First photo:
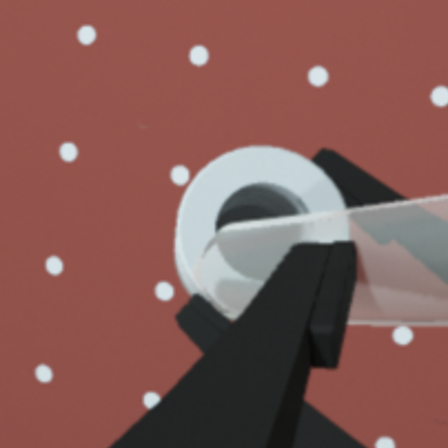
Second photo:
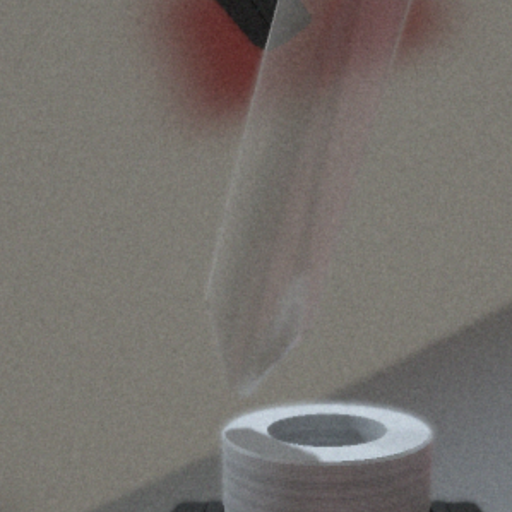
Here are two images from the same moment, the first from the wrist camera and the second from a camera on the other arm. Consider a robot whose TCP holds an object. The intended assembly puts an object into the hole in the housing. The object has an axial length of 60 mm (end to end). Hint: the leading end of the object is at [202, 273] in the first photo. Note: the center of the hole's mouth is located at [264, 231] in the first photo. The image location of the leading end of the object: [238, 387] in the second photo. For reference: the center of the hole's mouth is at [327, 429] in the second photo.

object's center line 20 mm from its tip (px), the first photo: [279, 270]
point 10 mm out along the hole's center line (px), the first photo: [272, 224]
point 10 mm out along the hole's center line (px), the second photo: [327, 348]
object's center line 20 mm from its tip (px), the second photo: [276, 244]
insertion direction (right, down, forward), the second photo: [0.00, 0.99, 0.10]
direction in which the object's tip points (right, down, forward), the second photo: [-0.27, 0.86, 0.44]
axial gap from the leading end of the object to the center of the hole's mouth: 4.5 mm
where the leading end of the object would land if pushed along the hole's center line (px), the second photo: [239, 422]
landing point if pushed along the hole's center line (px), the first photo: [201, 274]

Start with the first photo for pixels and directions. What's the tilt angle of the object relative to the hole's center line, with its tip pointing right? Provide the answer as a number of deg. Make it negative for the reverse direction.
-26

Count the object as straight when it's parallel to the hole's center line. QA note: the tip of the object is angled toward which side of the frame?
Left

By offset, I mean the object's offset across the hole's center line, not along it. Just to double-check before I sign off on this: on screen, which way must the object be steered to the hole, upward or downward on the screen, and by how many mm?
Upward, 7.0 mm

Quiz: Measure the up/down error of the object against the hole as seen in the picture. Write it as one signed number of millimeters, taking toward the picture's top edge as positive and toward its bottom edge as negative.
-7.0 mm

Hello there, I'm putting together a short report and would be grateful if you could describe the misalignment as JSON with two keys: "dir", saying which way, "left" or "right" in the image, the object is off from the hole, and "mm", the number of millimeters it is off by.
{"dir": "left", "mm": 9.0}

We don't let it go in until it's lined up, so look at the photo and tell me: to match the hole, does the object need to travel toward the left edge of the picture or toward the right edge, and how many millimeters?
Toward the right edge, 9.0 mm

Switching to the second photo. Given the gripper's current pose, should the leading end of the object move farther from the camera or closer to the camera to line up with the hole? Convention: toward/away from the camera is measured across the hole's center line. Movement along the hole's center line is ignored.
closer

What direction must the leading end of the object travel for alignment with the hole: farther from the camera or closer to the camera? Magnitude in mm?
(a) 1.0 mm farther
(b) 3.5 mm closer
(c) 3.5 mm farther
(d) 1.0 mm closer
b
